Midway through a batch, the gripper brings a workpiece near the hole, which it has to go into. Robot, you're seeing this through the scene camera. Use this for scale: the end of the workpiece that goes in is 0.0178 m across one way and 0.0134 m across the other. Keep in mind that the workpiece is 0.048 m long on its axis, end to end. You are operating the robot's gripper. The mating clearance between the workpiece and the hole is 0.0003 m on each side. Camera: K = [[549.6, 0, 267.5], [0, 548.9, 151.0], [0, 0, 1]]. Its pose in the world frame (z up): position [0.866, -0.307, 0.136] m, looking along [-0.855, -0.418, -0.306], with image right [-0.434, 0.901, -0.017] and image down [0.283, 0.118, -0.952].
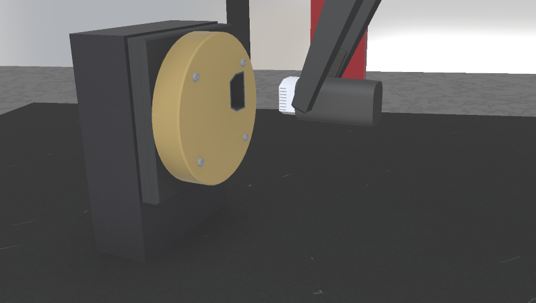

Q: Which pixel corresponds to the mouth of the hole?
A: [237, 92]
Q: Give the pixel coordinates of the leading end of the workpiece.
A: [284, 96]
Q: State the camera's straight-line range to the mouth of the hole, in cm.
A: 29.0 cm
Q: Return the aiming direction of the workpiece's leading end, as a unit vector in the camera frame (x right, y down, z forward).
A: [-0.90, -0.12, 0.41]
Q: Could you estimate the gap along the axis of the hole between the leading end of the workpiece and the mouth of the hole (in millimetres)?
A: 27 mm
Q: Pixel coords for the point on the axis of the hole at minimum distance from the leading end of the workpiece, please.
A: [284, 96]
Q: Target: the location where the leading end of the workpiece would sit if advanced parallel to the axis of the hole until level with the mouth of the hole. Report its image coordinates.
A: [237, 92]
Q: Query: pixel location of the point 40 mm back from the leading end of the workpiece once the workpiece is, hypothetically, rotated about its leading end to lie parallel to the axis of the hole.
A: [361, 102]
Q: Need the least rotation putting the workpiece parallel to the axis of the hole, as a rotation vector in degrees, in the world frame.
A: [0, 0, 0]
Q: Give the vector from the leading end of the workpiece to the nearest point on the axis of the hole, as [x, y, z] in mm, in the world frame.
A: [0.0, 0.0, 0.0]
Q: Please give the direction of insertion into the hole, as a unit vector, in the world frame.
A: [0.00, -1.00, 0.00]
